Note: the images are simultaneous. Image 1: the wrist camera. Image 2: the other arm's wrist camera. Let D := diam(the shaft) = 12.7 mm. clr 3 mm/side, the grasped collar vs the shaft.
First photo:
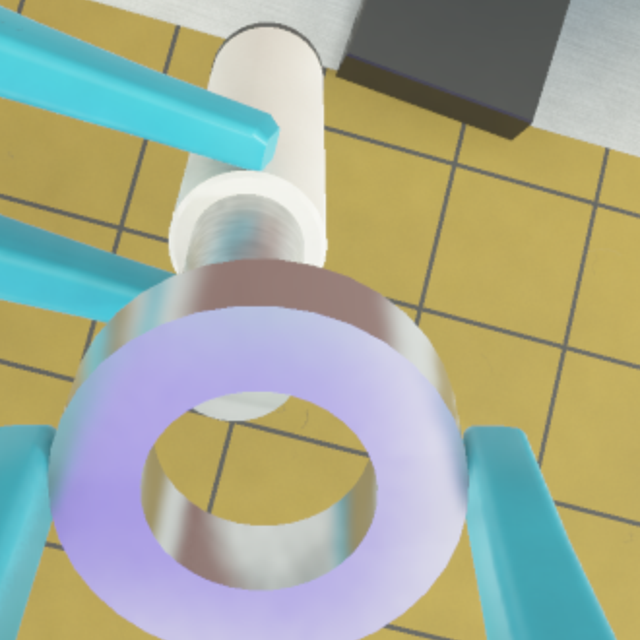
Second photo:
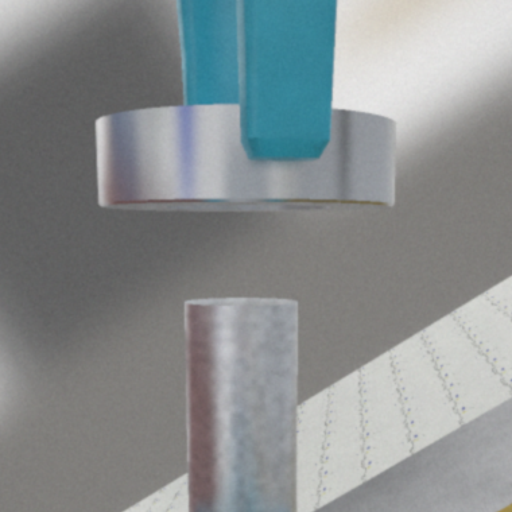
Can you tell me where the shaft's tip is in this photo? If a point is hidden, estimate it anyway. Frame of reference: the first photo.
(233, 361)
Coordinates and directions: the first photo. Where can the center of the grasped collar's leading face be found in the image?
(263, 434)
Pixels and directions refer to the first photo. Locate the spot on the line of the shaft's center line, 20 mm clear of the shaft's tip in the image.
(218, 485)
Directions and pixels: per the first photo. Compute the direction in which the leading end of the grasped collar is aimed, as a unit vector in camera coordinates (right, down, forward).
[-0.02, -0.40, 0.91]
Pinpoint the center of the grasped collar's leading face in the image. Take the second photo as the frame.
(247, 207)
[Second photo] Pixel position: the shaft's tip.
(241, 301)
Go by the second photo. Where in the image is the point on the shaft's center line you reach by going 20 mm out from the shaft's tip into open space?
(239, 114)
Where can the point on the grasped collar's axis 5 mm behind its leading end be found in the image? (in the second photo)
(247, 161)
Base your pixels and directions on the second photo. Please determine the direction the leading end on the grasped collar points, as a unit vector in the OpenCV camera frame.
[0.00, 0.98, 0.20]
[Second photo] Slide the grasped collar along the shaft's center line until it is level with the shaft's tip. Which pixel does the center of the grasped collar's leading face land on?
(248, 299)
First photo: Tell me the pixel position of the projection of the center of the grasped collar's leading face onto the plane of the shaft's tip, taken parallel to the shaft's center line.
(267, 375)
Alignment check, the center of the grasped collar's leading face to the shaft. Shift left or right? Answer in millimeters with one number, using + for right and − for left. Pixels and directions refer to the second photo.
-0.8
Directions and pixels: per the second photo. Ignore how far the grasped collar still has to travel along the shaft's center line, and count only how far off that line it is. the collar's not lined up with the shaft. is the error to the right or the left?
to the right
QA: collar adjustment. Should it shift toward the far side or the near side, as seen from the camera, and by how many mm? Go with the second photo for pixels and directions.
Near side, 3.3 mm
